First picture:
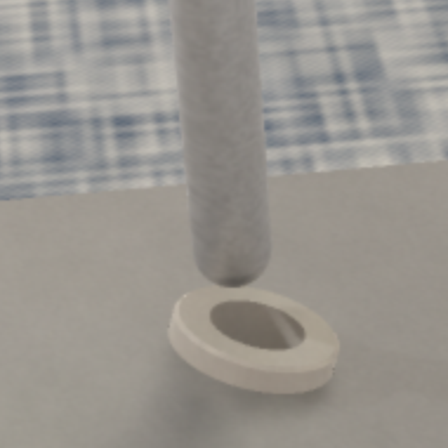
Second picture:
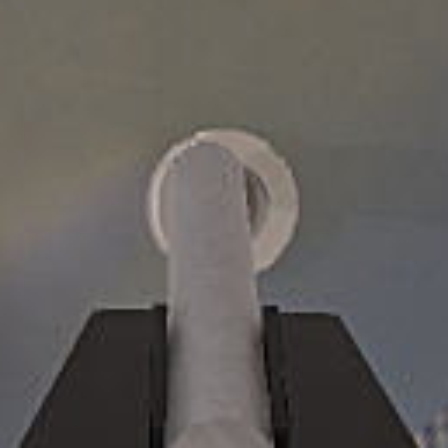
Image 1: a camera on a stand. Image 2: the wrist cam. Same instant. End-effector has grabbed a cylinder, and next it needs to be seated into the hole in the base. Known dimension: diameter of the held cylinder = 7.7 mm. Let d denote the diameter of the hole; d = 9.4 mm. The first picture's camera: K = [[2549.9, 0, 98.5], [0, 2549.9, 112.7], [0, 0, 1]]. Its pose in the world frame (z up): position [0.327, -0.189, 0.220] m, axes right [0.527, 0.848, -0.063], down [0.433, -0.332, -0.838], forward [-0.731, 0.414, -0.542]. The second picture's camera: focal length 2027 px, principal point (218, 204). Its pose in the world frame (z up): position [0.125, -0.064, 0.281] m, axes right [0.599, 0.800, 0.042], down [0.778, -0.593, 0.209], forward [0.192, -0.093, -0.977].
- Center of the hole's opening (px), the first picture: (257, 324)
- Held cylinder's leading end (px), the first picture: (234, 277)
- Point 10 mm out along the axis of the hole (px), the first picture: (281, 232)
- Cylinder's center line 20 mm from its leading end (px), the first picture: (221, 112)
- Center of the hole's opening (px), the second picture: (227, 205)
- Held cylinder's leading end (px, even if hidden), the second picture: (206, 168)
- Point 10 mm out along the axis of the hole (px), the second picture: (255, 207)
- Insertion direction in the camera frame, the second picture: [-0.29, -0.02, 0.96]
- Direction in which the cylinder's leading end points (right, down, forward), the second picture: [-0.02, -0.29, 0.96]
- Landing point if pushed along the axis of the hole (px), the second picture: (199, 168)
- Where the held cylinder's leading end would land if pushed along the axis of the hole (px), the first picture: (228, 299)
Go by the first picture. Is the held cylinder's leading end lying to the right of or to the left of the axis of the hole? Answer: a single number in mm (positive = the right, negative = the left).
-3.2
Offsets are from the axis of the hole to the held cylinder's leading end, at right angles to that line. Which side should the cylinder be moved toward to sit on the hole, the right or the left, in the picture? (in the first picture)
right
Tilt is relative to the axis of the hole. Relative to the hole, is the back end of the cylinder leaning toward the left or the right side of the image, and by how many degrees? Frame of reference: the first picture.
Toward the left side, 14 degrees
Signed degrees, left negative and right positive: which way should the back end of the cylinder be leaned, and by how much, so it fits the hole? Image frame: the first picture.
+14°
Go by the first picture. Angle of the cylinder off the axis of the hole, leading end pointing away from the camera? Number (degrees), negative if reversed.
17
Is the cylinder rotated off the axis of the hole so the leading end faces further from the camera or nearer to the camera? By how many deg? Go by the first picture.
Further, 17 degrees
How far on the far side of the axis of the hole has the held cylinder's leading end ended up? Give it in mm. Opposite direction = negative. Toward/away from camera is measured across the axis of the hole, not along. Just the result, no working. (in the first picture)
3.7
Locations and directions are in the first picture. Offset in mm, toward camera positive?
-3.7 mm
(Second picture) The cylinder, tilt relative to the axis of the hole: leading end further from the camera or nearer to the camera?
Further
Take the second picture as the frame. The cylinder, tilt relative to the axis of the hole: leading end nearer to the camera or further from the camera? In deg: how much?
Further, 15 degrees
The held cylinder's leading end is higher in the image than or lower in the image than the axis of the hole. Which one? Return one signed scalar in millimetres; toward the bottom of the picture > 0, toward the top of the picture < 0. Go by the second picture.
-3.8
